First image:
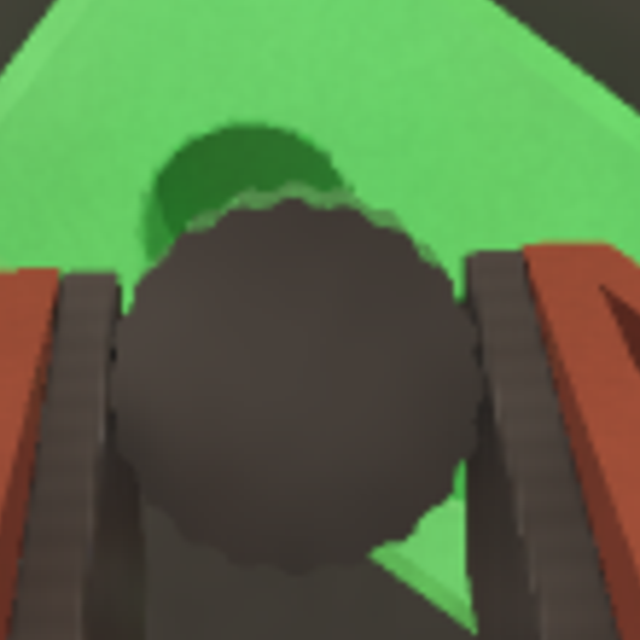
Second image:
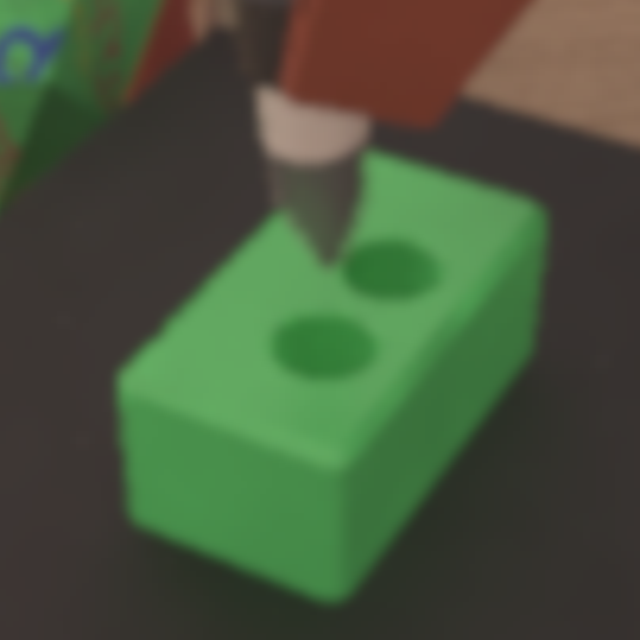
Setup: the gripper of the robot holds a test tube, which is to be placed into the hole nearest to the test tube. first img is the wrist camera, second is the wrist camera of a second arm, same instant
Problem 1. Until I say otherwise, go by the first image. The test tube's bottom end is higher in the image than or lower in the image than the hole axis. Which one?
lower

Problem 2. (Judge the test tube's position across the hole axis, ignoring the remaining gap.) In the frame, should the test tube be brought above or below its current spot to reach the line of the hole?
Above

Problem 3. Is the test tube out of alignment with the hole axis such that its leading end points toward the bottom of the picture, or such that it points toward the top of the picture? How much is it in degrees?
down, 6.2 degrees

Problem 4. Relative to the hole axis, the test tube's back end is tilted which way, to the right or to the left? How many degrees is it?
left, 1.4 degrees
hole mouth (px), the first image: [249, 232]
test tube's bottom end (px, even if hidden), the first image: [303, 281]
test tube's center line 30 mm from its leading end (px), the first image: [297, 357]
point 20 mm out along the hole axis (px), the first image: [245, 307]
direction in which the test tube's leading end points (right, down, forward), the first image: [0.05, -0.07, 1.00]
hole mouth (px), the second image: [325, 344]
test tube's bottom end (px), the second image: [330, 265]
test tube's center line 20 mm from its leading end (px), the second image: [313, 118]
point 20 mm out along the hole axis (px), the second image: [327, 201]
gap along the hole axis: 9.0 mm
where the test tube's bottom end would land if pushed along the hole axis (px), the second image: [329, 327]
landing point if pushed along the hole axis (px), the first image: [300, 249]

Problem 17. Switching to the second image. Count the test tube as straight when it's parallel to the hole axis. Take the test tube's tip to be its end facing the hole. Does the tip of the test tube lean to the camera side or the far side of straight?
It leans to the far side, by 2.4°.

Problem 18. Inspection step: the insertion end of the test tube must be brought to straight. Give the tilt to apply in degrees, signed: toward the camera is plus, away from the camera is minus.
2.4°

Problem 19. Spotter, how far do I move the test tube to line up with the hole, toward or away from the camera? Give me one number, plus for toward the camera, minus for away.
+3.1 mm

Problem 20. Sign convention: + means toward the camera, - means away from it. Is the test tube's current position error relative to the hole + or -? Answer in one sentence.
The error is -.
